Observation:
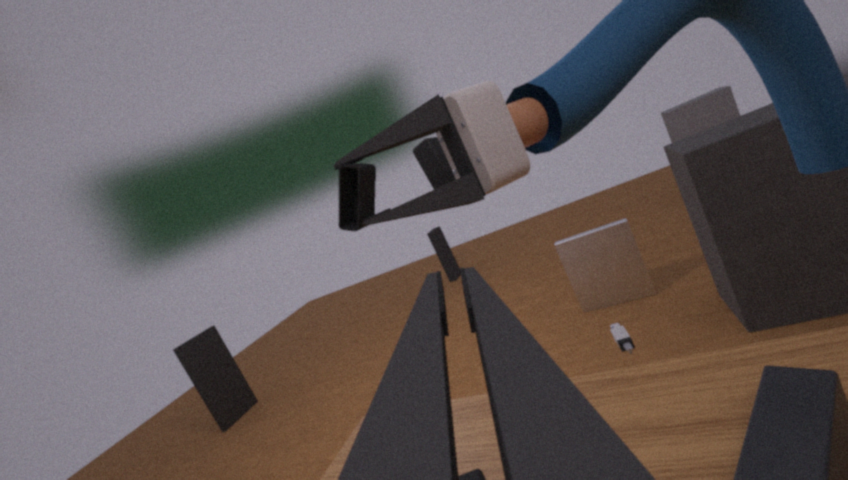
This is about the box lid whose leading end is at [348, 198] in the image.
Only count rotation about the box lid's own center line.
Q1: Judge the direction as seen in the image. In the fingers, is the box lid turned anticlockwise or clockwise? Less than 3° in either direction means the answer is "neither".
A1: clockwise

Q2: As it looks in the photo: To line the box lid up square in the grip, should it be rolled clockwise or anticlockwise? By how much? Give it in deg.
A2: 29° anticlockwise

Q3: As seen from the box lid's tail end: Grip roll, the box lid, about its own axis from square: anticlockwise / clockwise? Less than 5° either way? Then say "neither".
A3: anticlockwise

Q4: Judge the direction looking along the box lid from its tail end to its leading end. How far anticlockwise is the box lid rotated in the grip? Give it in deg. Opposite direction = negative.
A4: 29
